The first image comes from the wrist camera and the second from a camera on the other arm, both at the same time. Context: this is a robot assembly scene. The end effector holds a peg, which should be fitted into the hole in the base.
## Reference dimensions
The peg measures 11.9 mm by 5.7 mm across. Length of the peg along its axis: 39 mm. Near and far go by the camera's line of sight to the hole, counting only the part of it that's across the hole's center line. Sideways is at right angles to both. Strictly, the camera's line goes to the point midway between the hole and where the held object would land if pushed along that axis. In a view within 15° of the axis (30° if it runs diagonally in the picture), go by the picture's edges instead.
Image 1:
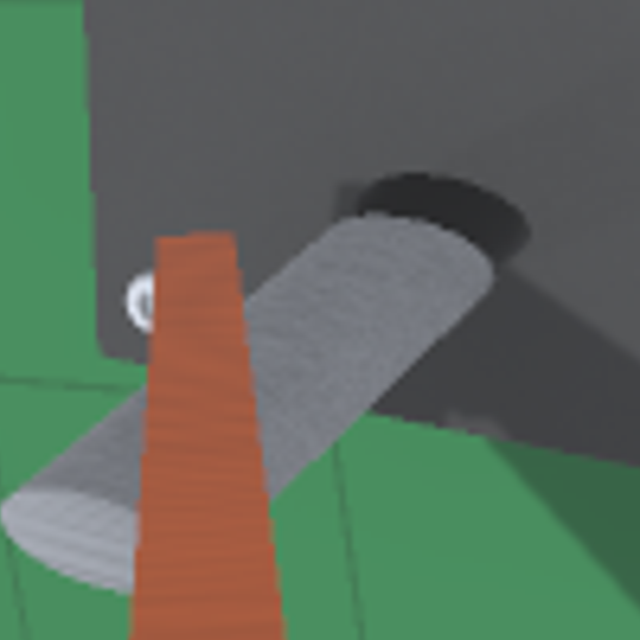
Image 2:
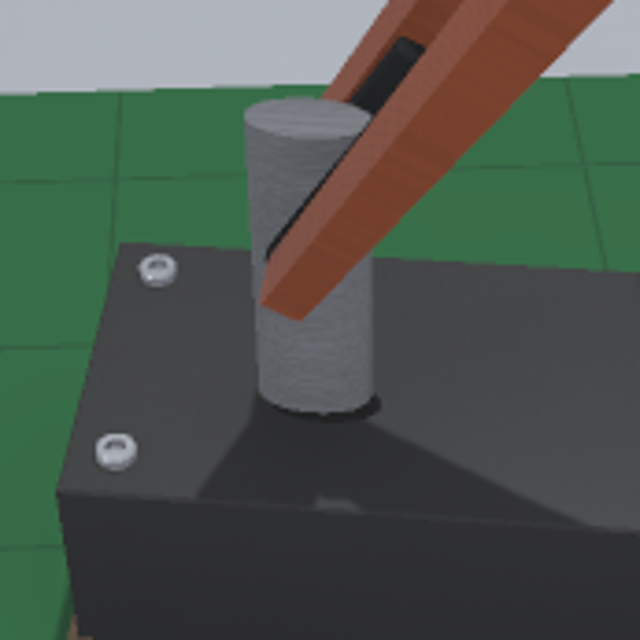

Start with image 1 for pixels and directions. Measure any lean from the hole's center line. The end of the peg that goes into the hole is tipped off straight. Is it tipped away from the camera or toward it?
toward
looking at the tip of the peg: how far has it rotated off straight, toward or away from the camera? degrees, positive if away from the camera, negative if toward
-2°
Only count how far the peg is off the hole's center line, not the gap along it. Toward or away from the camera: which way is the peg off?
Away from the camera
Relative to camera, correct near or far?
Near
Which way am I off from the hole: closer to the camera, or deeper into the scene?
Deeper into the scene.
